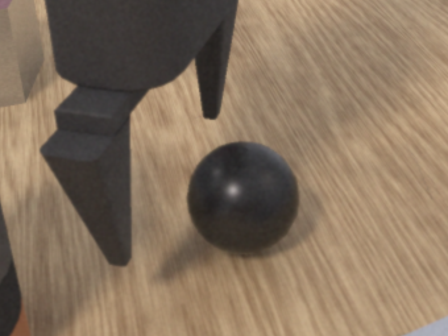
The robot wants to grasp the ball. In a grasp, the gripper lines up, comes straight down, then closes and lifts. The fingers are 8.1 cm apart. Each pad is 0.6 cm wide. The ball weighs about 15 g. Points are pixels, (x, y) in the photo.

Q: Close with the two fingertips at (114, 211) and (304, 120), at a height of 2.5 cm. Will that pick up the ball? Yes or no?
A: No
